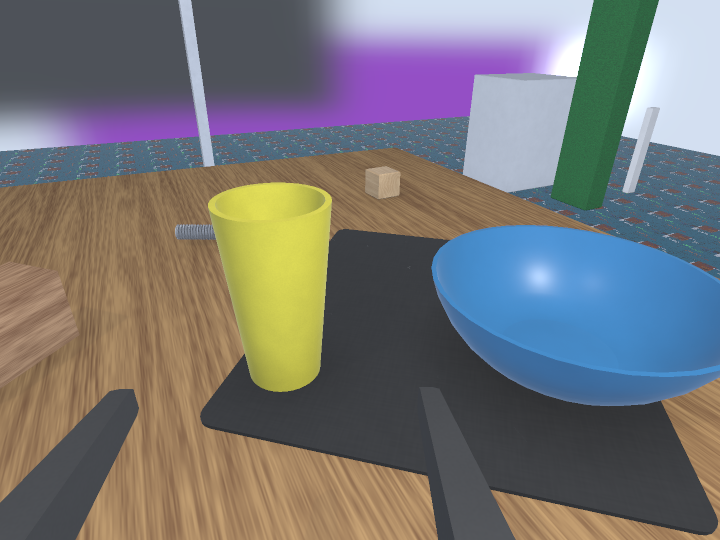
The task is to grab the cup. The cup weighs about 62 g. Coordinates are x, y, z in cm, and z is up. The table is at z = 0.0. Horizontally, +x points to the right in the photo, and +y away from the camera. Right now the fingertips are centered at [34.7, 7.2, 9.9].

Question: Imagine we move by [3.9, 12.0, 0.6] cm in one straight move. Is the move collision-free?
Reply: No

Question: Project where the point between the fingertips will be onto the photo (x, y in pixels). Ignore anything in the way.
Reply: [390, 222]

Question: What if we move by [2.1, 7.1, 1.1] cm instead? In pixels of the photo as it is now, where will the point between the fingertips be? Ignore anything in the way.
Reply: [354, 255]

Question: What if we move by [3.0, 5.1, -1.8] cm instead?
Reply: [375, 340]
